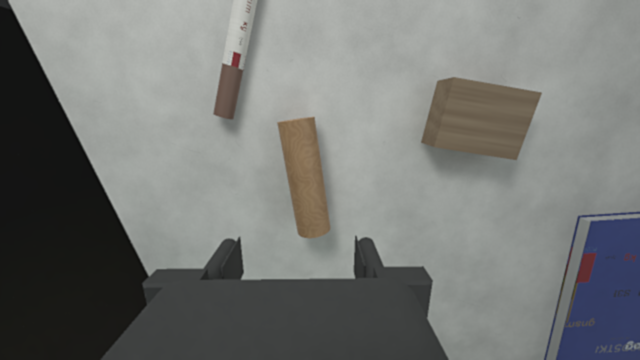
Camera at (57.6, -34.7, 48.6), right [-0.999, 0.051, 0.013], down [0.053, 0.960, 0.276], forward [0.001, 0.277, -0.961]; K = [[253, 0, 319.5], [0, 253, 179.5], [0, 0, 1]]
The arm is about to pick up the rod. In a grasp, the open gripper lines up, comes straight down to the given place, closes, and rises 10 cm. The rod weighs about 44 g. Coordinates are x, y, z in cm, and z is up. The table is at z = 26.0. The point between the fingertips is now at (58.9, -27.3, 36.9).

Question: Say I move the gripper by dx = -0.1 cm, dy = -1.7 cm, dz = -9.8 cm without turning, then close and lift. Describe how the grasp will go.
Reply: It's held firmly, and lifts cleanly.

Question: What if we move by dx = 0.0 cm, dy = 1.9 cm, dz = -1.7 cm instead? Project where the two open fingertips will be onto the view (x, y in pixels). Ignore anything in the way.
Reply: (254, 266) and (351, 265)

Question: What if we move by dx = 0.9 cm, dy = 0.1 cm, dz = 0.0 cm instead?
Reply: (225, 257) and (337, 256)
